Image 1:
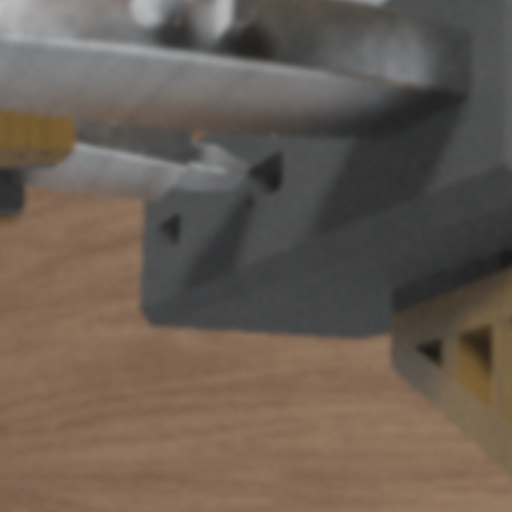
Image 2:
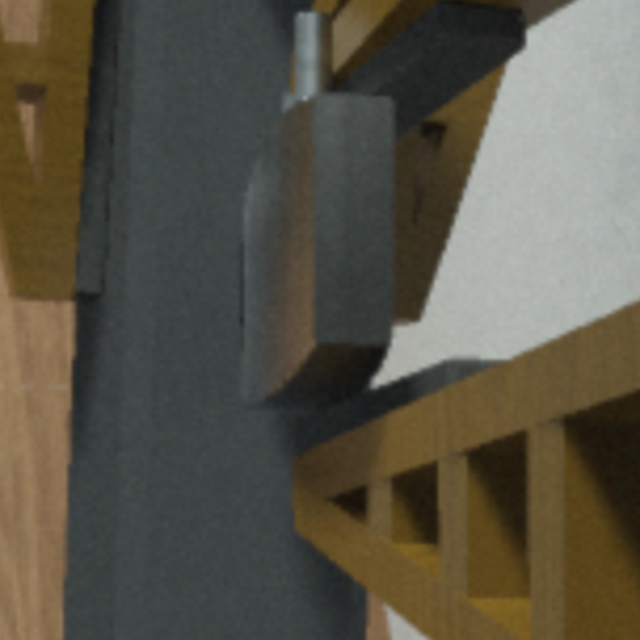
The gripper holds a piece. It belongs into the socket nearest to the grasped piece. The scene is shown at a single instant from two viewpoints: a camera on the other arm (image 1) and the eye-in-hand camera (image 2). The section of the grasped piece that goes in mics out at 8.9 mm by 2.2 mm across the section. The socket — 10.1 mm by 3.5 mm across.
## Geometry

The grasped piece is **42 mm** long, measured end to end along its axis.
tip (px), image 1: (240, 177)
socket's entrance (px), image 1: (263, 179)
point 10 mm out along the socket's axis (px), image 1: (155, 168)
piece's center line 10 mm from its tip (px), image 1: (133, 154)
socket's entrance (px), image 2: (264, 298)
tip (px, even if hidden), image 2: (263, 318)
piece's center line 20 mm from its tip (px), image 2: (299, 278)
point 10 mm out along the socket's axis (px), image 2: (298, 271)
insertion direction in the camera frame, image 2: [-0.19, 0.07, 0.98]
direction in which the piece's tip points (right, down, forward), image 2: [-0.07, 0.01, 1.00]
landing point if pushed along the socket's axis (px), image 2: (258, 322)
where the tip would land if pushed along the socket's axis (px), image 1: (257, 178)
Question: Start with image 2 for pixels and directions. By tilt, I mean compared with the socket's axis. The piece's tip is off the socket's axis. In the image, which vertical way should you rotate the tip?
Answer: Down
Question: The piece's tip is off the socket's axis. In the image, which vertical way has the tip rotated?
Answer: Up
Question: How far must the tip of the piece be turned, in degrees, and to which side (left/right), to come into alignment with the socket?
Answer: 7.2 degrees, left
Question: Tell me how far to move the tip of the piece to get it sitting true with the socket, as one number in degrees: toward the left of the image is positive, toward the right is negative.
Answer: 7.2°
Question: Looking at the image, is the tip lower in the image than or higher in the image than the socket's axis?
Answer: lower
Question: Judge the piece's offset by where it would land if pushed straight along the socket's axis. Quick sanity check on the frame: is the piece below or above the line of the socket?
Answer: Below
